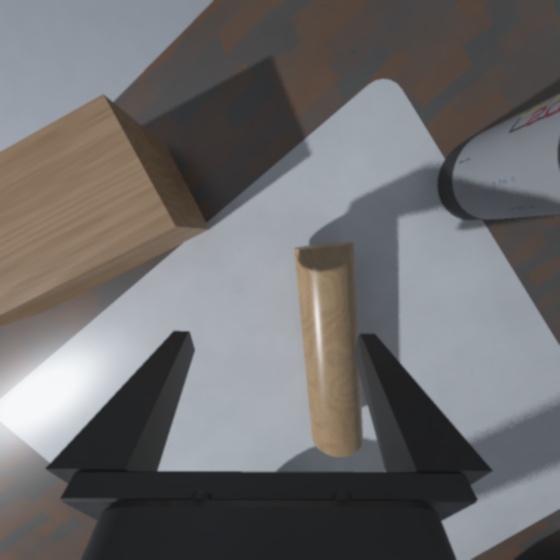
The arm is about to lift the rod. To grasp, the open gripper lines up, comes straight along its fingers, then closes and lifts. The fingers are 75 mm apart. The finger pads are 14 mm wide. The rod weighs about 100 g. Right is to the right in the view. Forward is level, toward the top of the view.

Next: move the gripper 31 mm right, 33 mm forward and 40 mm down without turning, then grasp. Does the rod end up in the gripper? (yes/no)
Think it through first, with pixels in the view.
Open fingertips: [263, 258] and [388, 260]
Their height above the table: 35 mm
Way in: clear.
The fingers overlap it by 7 mm from their tips.
They meet a corner or a slope.
That's too steep for friction to hold.
Answer: no

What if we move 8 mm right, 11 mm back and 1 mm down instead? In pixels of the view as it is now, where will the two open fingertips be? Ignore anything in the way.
[211, 361] and [371, 363]

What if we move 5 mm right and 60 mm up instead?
[118, 462] and [470, 464]

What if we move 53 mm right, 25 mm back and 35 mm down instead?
[301, 353] and [420, 354]
